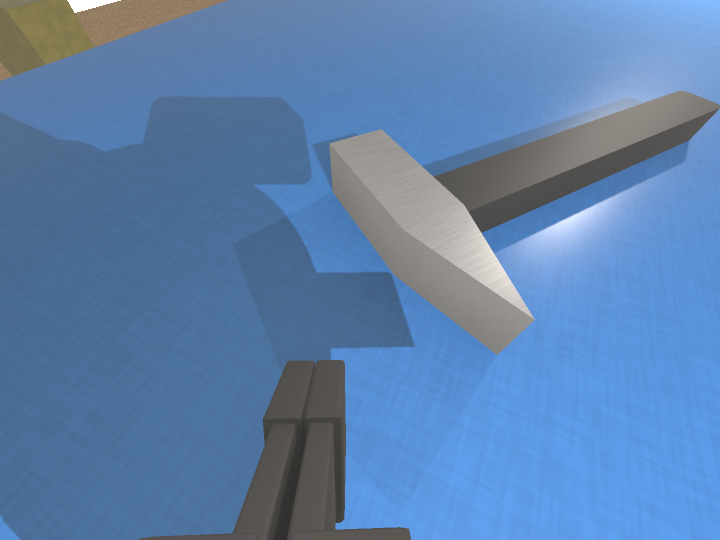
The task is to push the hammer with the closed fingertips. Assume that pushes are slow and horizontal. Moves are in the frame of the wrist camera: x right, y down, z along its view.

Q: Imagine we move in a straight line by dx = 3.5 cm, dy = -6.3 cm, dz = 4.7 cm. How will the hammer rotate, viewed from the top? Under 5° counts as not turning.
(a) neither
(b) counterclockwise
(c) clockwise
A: a

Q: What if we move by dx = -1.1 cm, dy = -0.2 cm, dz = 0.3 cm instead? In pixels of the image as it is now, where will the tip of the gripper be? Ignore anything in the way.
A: (279, 393)

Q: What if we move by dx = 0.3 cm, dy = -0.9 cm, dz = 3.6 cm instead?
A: (337, 340)

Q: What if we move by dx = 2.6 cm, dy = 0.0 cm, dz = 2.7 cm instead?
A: (397, 370)

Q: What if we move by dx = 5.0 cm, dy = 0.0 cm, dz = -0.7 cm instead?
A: (505, 415)
